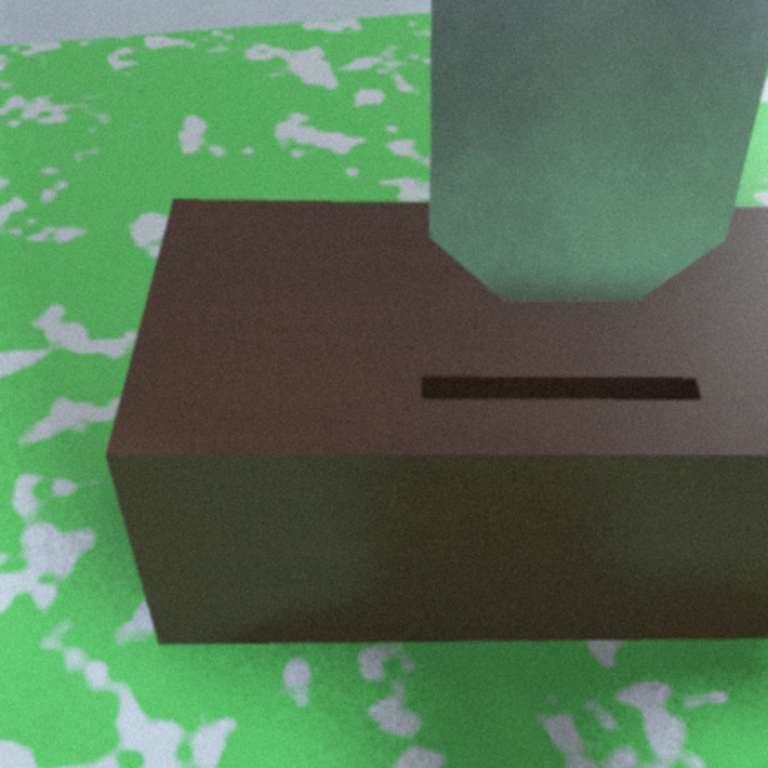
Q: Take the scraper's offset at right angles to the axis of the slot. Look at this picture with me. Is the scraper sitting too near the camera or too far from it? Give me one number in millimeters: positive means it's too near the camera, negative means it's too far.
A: -0.7 mm
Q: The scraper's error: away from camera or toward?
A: Away from the camera.
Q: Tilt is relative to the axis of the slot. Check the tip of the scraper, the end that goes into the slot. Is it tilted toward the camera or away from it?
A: Away from it
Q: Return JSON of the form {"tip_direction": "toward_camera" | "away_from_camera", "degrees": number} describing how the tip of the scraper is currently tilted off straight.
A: {"tip_direction": "away_from_camera", "degrees": 5}
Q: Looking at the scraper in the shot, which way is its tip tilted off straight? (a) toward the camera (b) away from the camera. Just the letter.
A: b
